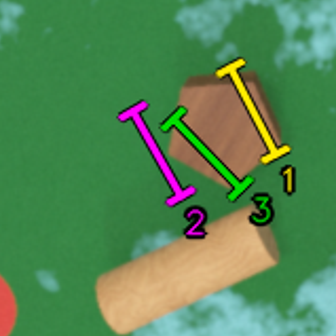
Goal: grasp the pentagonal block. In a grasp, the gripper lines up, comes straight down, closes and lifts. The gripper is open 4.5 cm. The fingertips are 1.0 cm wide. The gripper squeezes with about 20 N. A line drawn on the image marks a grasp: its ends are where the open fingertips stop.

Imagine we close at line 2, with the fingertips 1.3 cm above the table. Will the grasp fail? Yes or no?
Yes
